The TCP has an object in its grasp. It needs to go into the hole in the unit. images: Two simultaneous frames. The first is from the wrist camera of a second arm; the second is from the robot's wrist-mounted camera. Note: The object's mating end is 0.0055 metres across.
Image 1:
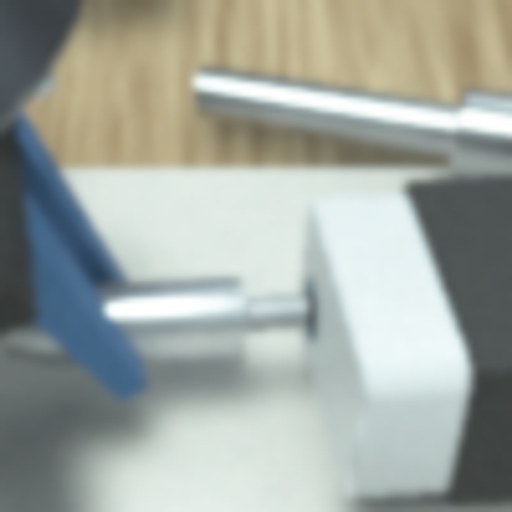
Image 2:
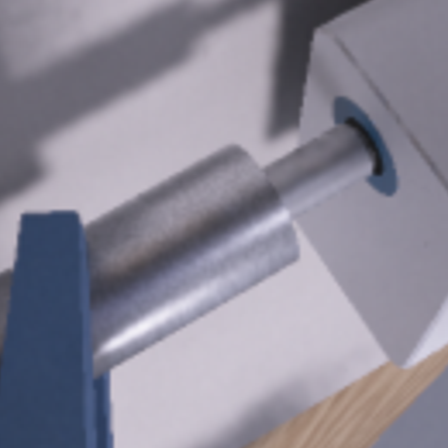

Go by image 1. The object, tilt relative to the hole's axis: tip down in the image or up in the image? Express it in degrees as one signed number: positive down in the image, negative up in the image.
0
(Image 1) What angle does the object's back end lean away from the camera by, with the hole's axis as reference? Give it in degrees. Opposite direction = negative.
0
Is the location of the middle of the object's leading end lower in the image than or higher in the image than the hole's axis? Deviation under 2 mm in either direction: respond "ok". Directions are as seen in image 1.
ok
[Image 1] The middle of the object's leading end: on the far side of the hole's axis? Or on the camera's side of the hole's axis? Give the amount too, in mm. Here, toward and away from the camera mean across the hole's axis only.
0.1 mm to the far side
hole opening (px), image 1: [311, 310]
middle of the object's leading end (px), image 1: [310, 310]
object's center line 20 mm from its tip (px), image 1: [183, 318]
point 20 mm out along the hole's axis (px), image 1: [184, 317]
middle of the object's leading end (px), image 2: [362, 145]
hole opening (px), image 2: [364, 146]
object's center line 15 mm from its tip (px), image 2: [224, 224]
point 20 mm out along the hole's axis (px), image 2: [179, 252]
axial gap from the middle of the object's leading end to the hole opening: 0.2 mm
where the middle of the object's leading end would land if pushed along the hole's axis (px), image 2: [363, 145]
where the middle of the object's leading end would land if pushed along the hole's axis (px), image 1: [311, 310]
